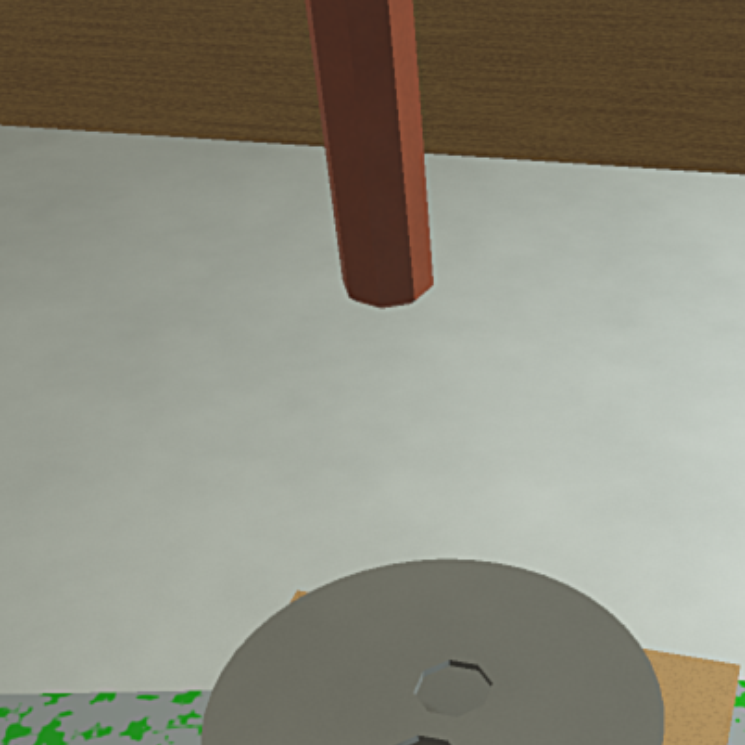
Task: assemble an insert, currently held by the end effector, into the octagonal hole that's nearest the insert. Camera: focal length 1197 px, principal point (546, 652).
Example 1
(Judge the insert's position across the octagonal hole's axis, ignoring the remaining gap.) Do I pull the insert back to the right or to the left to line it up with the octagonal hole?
right
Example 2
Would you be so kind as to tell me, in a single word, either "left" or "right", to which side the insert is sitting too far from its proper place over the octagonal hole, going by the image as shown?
left
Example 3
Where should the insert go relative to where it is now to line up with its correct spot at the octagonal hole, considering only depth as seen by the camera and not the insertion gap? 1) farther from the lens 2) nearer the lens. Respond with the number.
2
